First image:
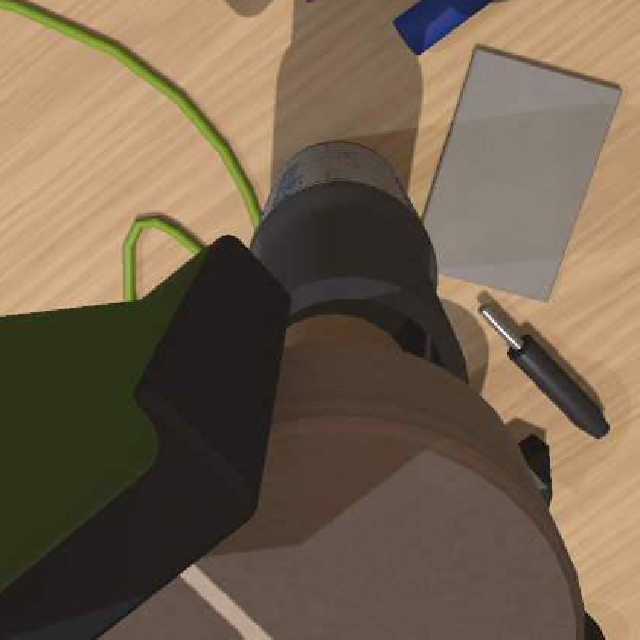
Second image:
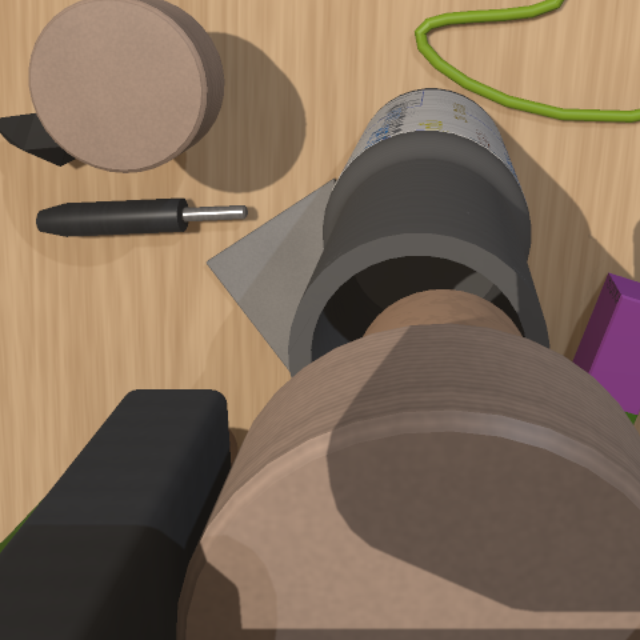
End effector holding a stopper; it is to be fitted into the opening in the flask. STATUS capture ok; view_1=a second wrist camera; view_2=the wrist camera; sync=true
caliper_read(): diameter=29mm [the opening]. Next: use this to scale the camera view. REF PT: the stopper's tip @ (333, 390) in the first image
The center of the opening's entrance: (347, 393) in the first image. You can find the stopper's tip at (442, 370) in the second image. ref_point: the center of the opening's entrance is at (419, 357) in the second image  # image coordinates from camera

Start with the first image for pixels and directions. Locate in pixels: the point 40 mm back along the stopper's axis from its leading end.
(336, 625)

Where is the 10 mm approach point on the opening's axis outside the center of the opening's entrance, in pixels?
(350, 430)

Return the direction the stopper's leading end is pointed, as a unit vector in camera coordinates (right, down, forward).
[-0.01, -0.19, 0.98]

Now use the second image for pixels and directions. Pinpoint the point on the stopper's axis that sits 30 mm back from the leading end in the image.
(442, 536)

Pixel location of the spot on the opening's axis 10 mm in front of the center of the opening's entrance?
(416, 397)

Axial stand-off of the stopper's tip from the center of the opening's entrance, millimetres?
4 mm

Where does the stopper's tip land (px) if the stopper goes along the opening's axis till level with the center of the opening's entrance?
(442, 357)

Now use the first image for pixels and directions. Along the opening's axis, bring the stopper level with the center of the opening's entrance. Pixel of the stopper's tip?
(333, 378)
